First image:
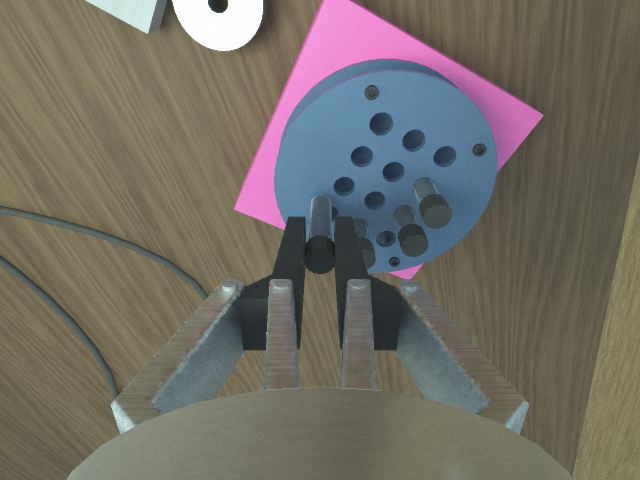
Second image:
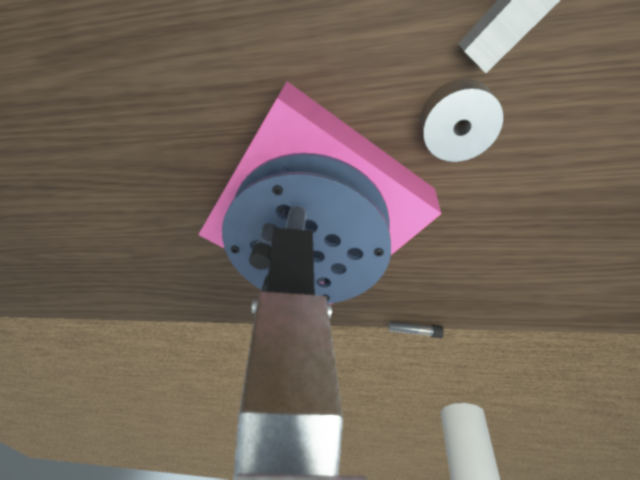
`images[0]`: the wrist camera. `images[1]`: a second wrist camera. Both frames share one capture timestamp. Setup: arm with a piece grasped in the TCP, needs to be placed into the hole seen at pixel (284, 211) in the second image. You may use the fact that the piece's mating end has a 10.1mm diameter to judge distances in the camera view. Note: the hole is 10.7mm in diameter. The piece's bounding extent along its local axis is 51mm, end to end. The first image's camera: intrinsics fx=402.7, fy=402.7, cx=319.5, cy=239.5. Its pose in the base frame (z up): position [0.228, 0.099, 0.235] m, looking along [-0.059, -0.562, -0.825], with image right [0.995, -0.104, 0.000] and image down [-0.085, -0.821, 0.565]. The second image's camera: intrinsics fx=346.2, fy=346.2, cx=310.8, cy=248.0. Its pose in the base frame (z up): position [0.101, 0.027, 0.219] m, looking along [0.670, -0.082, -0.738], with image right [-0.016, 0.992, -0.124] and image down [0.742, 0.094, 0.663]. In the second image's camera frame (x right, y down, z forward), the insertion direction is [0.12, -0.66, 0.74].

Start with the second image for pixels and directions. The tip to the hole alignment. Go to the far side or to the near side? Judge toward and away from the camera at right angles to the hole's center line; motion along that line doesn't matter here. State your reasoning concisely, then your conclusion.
The second image: tip at [298, 211], hole at [284, 211]
The first image: tip at [321, 201], hole at [328, 214]
Let g be the gap along the axis, d the offset away from the second image's camera, and s the offset to the right in the second image
s ≈ 7.7 mm
In the second image it looks -2.7 mm out along the axis: 0.61 g + 0.79 d - 0.02 s = -2.7
In the first image it looks -3.3 mm across the axis (right is positive): 0.98 d + 0.18 s = -3.3
Solving: g = 2.0 mm, d = -4.8 mm
Final answer: far side
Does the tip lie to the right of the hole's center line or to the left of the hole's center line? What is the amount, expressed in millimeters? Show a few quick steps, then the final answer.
Tip at [298, 211], hole at [284, 211]
Gap along the axis ≈ 2.0 mm
Pushed straight in, it lands at [298, 209]
Its miss has a component of 13.1 px right
Scale that way ≈ 1.71 px/mm
Offset = 13.1 / 1.71 = 7.7 mm
Final answer: right, 7.7 mm
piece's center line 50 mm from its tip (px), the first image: [319, 259]
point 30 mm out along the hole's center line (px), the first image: [329, 247]
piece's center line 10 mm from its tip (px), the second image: [296, 221]
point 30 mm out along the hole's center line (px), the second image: [274, 245]
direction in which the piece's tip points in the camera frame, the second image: [0.09, -0.66, 0.75]
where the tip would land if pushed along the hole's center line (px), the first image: [321, 200]
